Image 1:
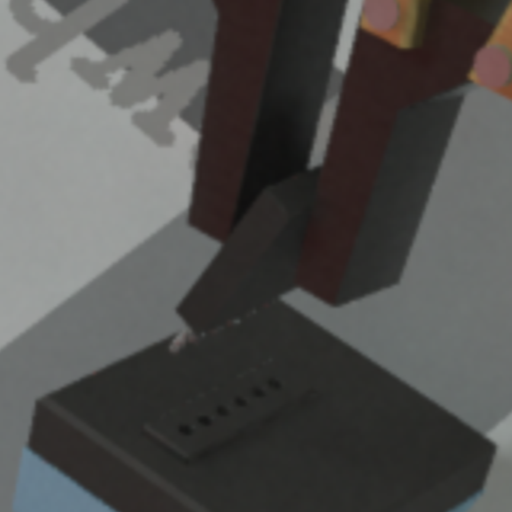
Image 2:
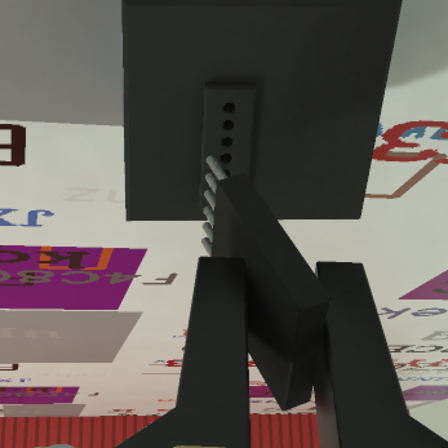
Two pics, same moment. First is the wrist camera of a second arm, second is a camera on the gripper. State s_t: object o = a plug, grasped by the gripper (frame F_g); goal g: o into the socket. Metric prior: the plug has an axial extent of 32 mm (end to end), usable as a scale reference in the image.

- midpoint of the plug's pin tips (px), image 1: (221, 325)

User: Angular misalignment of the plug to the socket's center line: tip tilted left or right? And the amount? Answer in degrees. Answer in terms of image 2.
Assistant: left, 21°

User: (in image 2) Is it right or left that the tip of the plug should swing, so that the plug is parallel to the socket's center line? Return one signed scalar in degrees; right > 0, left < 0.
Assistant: 21
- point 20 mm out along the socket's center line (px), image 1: (263, 281)
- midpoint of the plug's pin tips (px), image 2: (207, 201)
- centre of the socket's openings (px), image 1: (232, 405)
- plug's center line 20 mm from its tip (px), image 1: (292, 234)
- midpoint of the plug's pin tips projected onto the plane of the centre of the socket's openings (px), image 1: (205, 393)
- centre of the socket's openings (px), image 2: (226, 150)
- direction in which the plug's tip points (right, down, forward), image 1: [-0.57, 0.49, 0.66]

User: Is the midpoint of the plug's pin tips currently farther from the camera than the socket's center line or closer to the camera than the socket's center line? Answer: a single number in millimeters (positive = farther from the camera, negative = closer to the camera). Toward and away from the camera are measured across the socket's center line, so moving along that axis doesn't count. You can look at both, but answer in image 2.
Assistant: 0.6

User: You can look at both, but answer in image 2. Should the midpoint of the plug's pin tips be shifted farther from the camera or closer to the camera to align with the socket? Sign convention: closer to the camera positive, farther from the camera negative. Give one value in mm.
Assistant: 0.6
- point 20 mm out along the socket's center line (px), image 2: (236, 236)
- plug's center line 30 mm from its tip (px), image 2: (299, 347)
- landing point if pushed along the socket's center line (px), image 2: (203, 155)

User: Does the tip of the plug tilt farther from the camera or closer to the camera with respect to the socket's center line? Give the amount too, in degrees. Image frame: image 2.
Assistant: closer, 4°

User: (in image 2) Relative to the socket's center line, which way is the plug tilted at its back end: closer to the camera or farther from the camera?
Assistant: farther

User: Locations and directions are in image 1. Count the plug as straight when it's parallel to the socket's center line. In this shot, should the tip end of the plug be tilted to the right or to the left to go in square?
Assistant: It should be tilted to the right.

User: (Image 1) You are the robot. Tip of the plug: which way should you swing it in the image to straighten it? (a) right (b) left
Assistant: a
